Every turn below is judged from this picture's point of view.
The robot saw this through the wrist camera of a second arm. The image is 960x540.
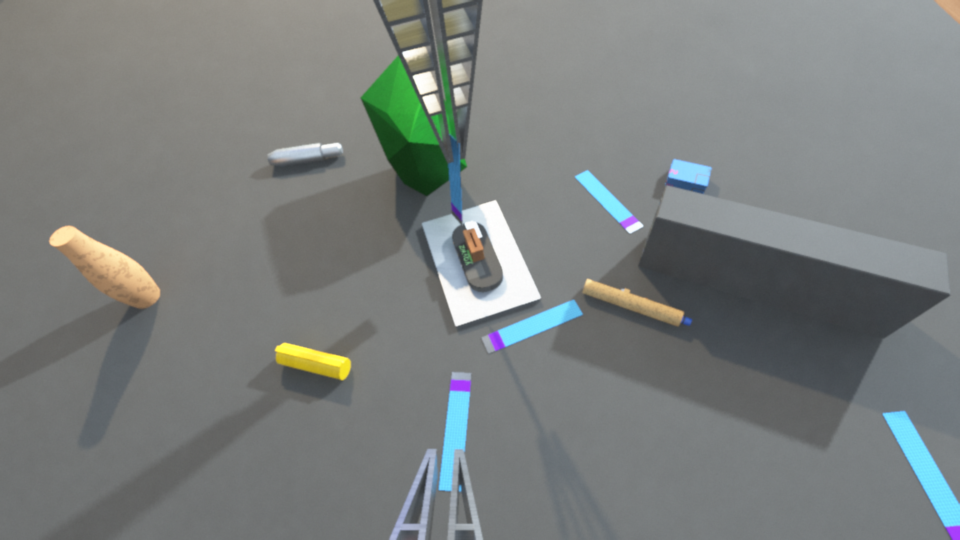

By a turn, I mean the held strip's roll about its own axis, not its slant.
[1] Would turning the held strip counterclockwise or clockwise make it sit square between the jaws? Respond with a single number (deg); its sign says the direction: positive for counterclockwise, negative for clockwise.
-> -17
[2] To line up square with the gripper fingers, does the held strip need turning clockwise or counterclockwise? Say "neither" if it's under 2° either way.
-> clockwise
